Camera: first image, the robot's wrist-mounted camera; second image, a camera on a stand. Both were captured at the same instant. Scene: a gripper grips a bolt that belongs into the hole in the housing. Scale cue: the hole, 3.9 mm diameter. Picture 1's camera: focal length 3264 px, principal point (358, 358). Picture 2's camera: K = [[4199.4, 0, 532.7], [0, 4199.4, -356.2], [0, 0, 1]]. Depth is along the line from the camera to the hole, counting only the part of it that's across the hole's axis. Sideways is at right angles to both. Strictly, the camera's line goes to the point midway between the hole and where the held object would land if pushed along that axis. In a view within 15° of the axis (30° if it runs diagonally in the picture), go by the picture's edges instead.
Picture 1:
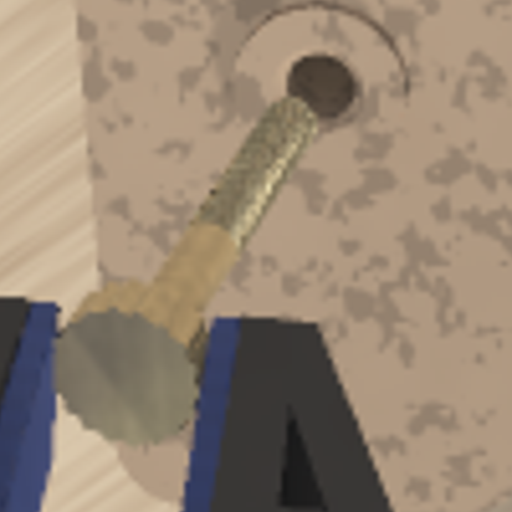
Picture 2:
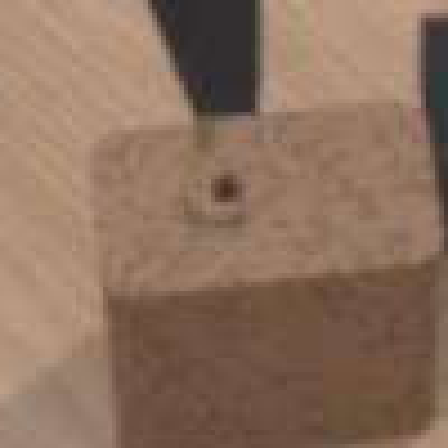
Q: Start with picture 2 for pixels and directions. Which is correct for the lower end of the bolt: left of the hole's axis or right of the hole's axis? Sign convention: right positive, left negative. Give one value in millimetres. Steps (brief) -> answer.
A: Tip at (204, 145), hole at (226, 188)
Gap along the axis ≈ 10.8 mm
Pushed straight in, it lands at (206, 188)
Its miss has a component of 19.1 px left
Scale that way ≈ 7.68 px/mm
Offset = 19.1 / 7.68 = 2.5 mm
Answer: -2.5

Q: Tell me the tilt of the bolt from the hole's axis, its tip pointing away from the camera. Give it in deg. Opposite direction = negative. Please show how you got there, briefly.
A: Tip at (204, 145)
10 mm back along its center line: (206, 112)
If it were straight, that would be at (201, 104)
The difference has a component of 8.2 px toward the camera
At about 6.74 px/mm, that's 8.2 / 6.74 = 1.2 mm
Its tail end leans asin(1.2 / 10) = 7° that way, so its tip points away from the camera
Answer: 7

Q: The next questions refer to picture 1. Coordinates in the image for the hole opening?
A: (319, 90)

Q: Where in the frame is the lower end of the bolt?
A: (291, 122)

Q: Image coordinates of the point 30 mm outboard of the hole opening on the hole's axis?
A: (225, 322)

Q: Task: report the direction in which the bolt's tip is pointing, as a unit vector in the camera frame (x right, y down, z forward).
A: [0.26, -0.48, 0.84]

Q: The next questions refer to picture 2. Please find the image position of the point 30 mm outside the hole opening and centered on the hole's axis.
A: (218, 64)

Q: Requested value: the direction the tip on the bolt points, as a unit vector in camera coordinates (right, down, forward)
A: [-0.10, 0.52, 0.85]

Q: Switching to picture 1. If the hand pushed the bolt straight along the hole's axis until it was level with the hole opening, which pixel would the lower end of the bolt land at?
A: (321, 48)
